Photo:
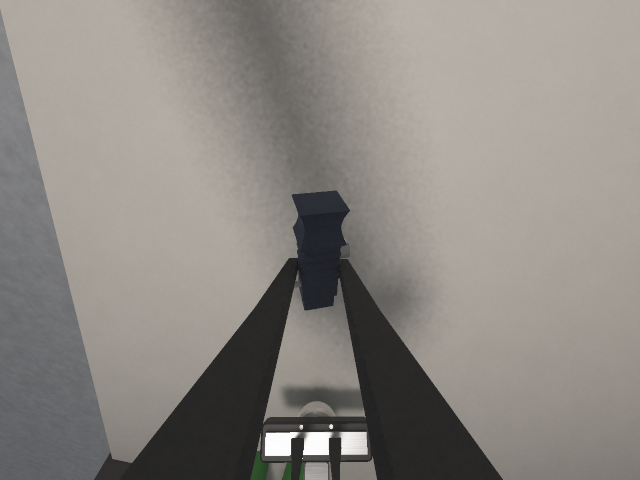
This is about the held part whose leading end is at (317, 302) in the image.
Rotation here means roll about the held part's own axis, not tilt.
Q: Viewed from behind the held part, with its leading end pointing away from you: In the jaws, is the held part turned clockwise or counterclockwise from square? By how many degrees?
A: counterclockwise, 14°
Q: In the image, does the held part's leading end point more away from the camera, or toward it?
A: away
